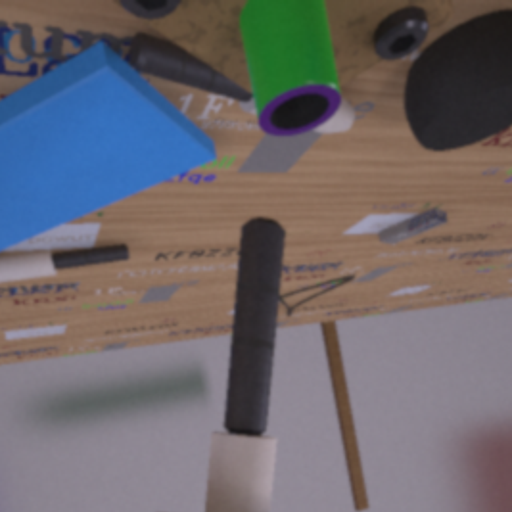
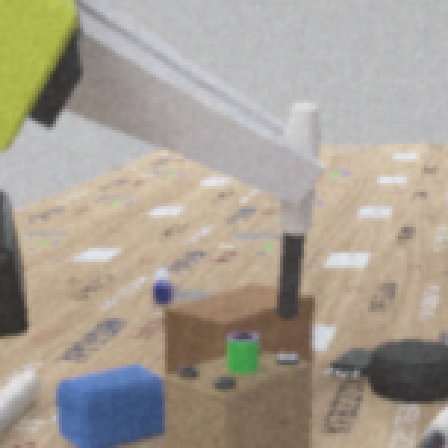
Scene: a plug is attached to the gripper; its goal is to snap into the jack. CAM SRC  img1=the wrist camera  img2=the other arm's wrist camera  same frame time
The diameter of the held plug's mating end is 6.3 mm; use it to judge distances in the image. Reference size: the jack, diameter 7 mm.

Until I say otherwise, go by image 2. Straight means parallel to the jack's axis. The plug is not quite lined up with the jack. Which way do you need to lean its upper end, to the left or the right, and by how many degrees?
To the left, 3°

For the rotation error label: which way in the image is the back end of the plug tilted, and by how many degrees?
Right, 3°

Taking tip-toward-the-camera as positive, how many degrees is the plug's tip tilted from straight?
-17 degrees

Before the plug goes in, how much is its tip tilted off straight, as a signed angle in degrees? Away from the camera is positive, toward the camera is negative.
+17°

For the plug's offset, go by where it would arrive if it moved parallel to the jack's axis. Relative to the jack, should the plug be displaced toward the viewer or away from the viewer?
Away from the viewer

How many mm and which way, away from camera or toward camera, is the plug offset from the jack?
2 mm toward the camera.
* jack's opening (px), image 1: (299, 112)
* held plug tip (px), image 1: (264, 223)
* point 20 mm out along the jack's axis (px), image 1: (330, 286)
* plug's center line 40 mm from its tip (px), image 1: (238, 502)
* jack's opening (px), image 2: (243, 337)
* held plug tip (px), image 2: (286, 315)
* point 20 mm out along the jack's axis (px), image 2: (242, 273)
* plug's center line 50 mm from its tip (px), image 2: (300, 159)
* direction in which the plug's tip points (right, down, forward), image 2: [0.04, 0.79, 0.61]
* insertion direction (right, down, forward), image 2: [0.06, 0.94, 0.35]
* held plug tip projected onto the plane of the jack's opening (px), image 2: (286, 338)
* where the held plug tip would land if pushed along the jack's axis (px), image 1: (253, 170)

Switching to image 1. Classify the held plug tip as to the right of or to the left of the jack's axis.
left
